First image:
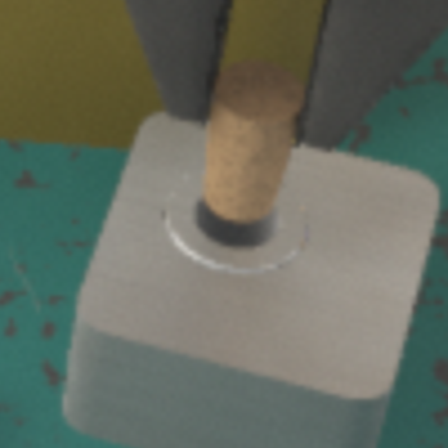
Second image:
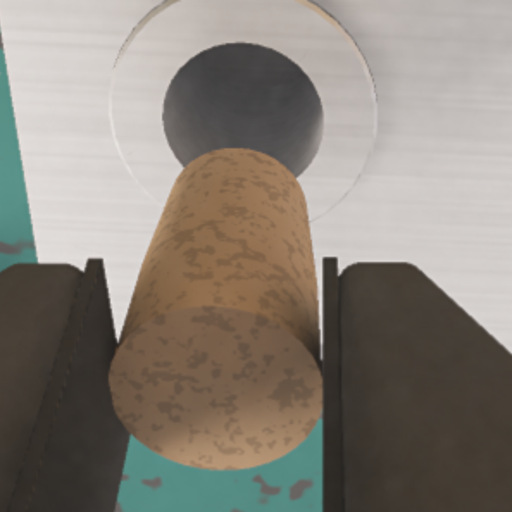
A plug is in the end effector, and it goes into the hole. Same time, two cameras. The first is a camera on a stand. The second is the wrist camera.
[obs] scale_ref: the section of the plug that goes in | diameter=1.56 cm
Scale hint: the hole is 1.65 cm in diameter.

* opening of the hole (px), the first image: [236, 217]
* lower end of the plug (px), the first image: [239, 195]
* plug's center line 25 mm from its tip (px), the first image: [258, 100]
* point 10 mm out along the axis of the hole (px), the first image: [243, 180]
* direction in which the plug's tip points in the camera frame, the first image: [-0.04, 0.71, 0.70]
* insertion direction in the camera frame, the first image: [-0.04, 0.71, 0.70]
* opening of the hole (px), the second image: [243, 122]
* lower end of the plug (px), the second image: [238, 211]
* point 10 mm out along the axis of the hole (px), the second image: [237, 169]
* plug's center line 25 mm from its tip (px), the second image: [218, 375]
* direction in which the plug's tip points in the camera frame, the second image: [0.01, -0.67, 0.75]
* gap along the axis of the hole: 10 mm
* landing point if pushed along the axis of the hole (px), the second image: [244, 161]
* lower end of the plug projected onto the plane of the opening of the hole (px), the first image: [232, 233]
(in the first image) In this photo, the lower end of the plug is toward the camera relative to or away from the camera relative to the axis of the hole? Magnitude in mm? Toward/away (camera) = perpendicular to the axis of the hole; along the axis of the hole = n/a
toward, 4 mm
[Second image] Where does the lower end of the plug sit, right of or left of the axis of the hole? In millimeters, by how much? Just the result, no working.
right, 1 mm
